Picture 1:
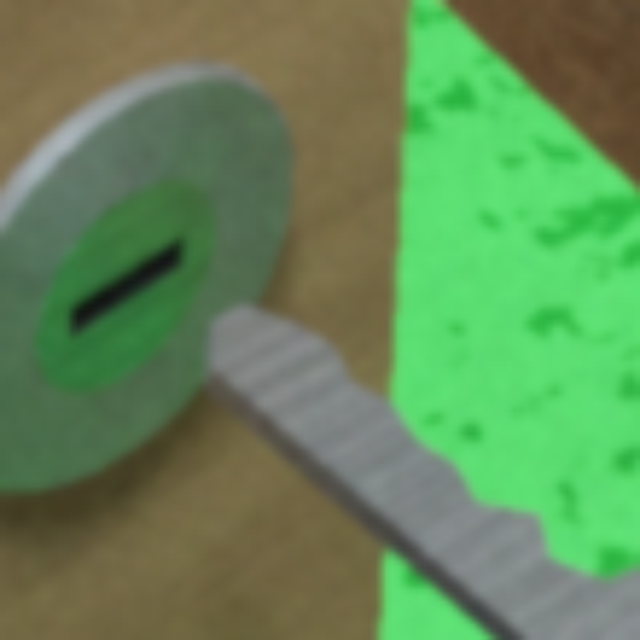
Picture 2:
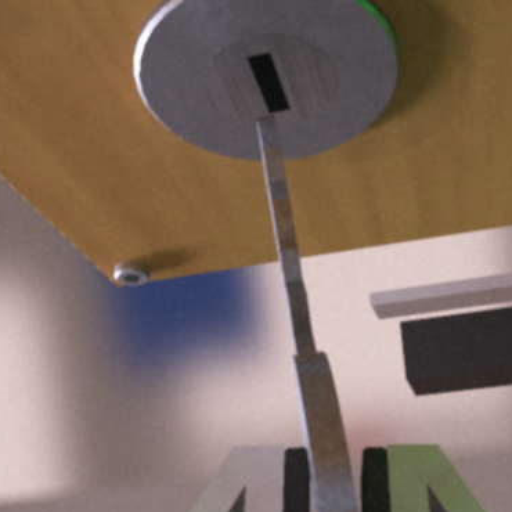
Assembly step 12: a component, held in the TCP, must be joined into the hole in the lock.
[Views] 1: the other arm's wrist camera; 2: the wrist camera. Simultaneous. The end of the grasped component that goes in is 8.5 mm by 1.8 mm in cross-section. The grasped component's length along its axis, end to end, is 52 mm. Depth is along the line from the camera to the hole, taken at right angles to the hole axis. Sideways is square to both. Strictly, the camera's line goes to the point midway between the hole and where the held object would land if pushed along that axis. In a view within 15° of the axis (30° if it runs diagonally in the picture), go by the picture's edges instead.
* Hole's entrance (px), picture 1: (127, 285)
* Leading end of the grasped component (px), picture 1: (225, 323)
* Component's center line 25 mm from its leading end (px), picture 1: (532, 585)
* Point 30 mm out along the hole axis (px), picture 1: (492, 560)
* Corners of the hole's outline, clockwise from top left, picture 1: (68, 307), (183, 233), (184, 264), (69, 339)
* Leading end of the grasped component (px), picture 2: (266, 124)
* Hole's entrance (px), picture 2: (269, 84)
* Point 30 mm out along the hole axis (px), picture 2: (283, 338)
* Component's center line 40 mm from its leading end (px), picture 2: (329, 492)
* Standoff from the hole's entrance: 7 mm
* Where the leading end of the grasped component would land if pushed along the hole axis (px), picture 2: (263, 72)
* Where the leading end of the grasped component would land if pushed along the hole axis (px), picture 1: (151, 268)
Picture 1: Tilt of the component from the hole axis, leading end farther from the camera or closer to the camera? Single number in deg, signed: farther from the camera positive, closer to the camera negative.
-5
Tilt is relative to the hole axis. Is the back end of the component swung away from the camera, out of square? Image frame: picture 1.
Yes
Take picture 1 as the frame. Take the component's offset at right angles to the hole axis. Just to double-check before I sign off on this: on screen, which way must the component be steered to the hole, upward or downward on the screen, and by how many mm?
Downward, 2 mm
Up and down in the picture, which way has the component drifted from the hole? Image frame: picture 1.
Up
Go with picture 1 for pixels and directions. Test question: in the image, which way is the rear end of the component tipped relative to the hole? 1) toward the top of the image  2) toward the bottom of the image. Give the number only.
2
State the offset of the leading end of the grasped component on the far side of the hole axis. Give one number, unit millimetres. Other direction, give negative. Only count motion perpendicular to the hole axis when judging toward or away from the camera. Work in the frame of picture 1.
1
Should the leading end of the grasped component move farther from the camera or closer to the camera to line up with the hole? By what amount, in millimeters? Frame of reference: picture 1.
Closer, 1 mm
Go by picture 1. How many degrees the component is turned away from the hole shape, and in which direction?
11° clockwise
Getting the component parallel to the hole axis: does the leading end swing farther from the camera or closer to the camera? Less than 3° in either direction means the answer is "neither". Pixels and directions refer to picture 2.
neither
